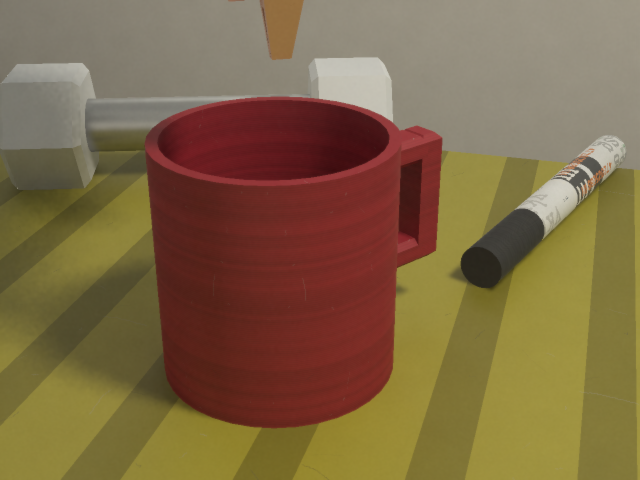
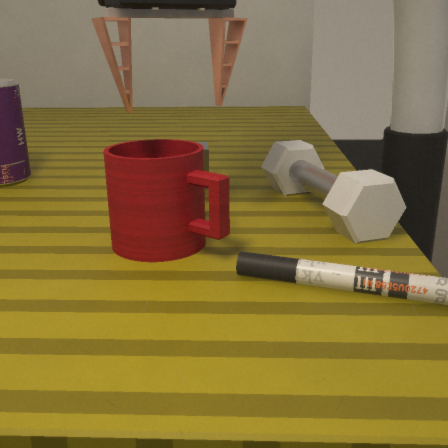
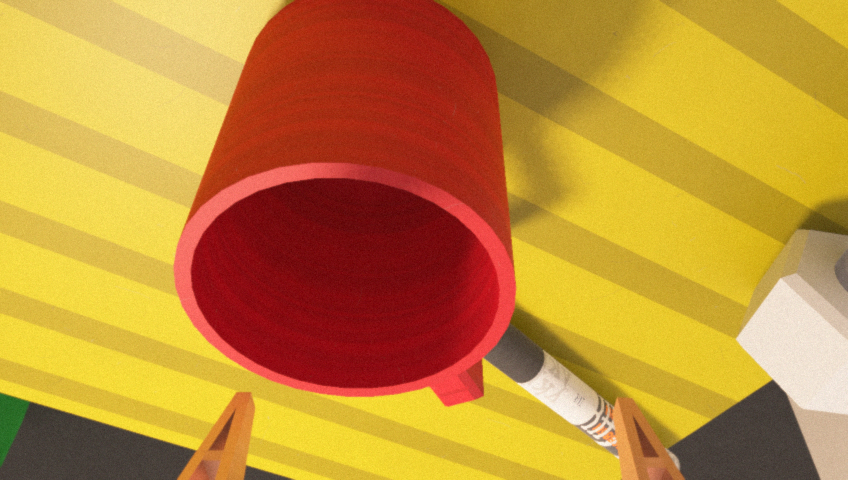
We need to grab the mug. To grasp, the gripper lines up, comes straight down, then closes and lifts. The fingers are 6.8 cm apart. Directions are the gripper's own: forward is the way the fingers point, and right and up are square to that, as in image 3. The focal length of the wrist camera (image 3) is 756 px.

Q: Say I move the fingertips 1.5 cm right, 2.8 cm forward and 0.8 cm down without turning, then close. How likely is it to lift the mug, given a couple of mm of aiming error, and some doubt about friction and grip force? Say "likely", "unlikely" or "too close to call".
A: too close to call

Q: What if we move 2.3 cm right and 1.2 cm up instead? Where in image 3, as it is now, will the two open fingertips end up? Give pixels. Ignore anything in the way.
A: (372, 361) and (758, 367)

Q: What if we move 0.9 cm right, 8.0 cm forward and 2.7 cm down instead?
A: (350, 223) and (586, 225)

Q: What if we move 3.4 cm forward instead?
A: (281, 272) and (589, 275)

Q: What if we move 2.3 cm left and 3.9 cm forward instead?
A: (184, 254) and (484, 257)

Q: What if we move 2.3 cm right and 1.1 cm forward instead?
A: (380, 354) and (724, 359)

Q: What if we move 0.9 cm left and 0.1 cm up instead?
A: (205, 396) and (567, 402)
